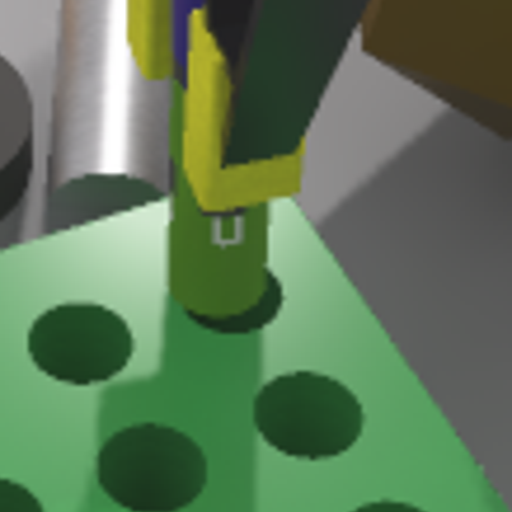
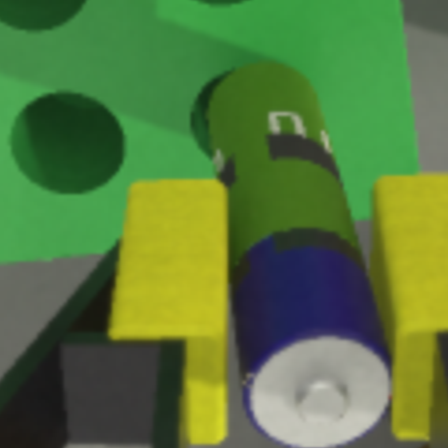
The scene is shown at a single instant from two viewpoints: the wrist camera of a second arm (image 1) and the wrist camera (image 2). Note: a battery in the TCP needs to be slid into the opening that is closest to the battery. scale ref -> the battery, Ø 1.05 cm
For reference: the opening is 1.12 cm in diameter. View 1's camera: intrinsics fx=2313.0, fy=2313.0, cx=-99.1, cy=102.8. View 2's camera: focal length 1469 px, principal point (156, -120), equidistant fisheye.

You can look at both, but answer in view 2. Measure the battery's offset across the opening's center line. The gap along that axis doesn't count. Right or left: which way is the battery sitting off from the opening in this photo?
right

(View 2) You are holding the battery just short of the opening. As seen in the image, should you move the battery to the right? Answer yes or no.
No

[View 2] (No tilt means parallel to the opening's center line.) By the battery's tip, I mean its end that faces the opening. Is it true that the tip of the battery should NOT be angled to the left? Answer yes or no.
yes

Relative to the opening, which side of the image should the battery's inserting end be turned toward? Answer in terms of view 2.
Right

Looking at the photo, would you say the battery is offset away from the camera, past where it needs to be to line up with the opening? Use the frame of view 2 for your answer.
No

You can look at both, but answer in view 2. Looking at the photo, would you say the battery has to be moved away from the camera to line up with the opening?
Yes

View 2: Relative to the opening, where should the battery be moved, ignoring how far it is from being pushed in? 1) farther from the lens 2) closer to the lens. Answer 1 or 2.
1
